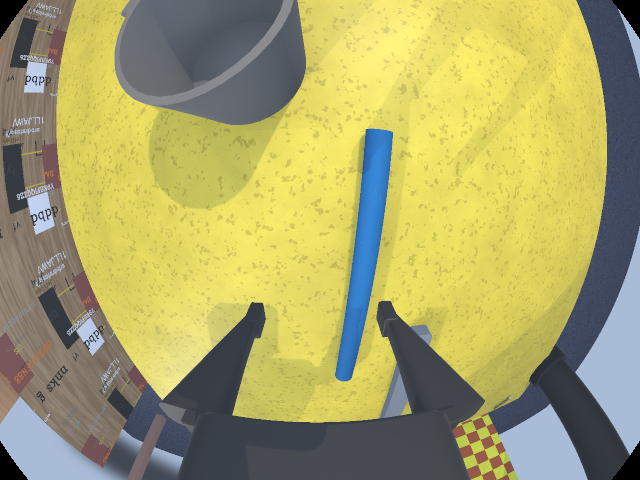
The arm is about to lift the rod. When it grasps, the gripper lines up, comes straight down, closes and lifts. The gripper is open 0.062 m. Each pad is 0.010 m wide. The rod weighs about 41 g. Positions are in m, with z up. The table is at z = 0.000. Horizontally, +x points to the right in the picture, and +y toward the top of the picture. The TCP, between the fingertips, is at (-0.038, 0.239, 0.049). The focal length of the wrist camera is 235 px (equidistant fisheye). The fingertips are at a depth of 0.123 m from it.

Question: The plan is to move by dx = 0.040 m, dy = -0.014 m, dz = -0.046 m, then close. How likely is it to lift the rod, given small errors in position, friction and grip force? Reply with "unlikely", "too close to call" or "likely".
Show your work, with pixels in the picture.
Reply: Open fingertips: (332, 289) and (411, 286)
Their height above the table: 0.003 m
Way in: clear.
The fingers overlap it by 0.014 m from their tips.
Width at the pads: 0.016 m
Once gripped, the pads press on it head-on.
Weight: about 41 g
Center of mass: (361, 285), 0.007 m horizontally from the middle of where it's gripped
The pads can hold that.
Answer: likely

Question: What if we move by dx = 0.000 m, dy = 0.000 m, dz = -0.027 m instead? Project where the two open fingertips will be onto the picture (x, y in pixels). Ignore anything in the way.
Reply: (273, 285) and (368, 284)

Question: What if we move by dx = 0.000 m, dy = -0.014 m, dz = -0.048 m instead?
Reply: (279, 287) and (361, 286)
